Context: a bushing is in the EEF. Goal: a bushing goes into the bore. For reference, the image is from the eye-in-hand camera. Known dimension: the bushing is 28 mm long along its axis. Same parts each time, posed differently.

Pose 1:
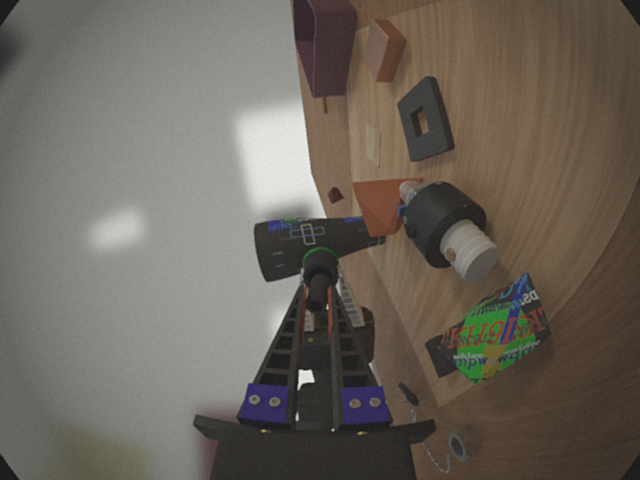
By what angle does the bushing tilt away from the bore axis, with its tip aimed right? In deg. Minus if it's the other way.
+7
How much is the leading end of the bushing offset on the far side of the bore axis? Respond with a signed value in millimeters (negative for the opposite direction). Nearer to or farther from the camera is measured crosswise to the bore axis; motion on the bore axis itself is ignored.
+1
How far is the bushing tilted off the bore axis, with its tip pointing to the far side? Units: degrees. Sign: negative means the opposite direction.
0
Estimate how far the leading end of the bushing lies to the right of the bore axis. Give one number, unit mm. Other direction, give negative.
0
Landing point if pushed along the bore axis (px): (321, 280)

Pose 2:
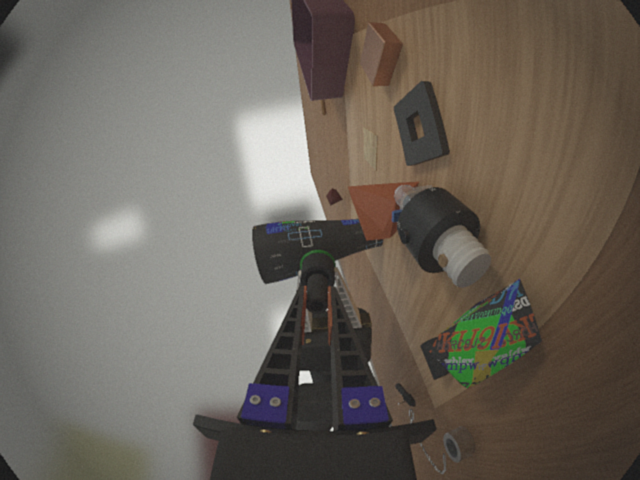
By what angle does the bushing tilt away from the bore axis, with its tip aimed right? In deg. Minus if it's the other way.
0
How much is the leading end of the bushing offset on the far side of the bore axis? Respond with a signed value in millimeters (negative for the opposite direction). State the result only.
-2
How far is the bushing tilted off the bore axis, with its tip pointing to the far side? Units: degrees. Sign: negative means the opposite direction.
0
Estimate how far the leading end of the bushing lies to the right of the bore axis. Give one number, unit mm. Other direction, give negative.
0
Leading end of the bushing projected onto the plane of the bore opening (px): (317, 279)

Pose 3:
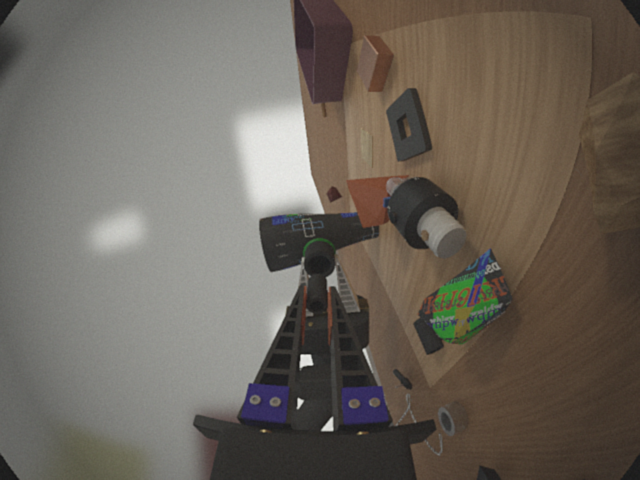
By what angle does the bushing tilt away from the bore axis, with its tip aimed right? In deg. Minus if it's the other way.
0
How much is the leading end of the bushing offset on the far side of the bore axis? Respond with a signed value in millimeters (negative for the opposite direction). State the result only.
-2
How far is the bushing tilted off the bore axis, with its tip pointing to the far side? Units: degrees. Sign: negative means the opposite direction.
-1
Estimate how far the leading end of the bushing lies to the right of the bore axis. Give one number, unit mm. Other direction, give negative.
-1
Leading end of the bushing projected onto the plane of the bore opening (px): (317, 264)

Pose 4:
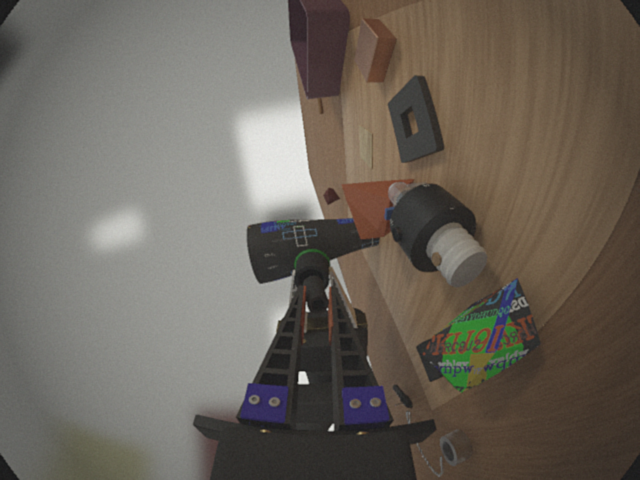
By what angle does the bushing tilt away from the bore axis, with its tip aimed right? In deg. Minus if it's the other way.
-9
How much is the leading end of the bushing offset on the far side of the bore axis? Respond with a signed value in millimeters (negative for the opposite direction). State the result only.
+2
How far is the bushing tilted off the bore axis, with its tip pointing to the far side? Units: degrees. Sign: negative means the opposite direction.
+6
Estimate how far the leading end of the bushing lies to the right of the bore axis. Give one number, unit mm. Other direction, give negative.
+1
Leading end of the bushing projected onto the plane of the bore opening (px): (312, 282)

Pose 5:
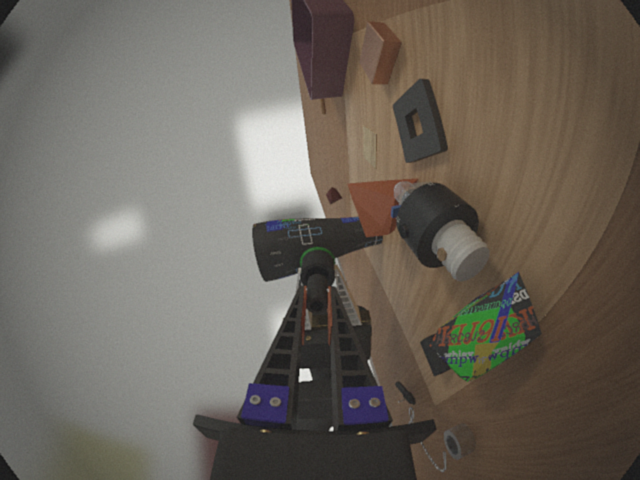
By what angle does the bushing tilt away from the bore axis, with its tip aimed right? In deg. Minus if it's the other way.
0
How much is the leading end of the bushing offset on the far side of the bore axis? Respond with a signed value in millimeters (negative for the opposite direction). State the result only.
0
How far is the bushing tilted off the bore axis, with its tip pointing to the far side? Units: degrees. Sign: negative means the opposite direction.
0
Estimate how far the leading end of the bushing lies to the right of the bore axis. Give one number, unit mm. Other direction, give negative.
0
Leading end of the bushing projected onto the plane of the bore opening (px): (317, 278)

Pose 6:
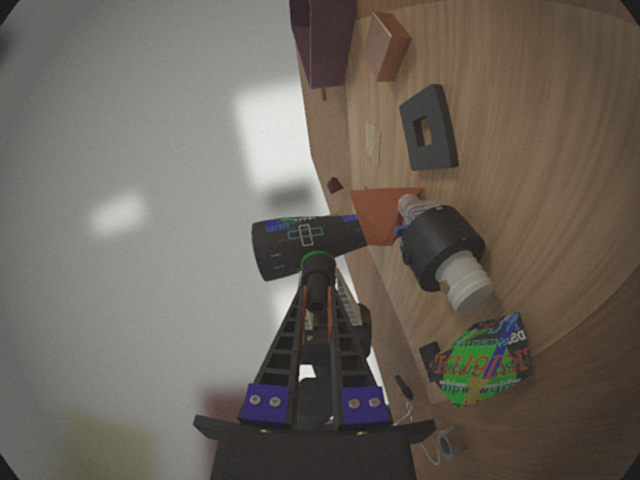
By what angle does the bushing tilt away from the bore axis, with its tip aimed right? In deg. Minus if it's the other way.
-1
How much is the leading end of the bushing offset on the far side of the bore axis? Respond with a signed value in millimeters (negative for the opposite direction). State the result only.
-4
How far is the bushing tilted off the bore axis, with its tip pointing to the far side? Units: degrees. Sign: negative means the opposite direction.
+2
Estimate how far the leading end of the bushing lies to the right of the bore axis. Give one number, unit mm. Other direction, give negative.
-1
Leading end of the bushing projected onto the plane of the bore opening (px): (317, 279)
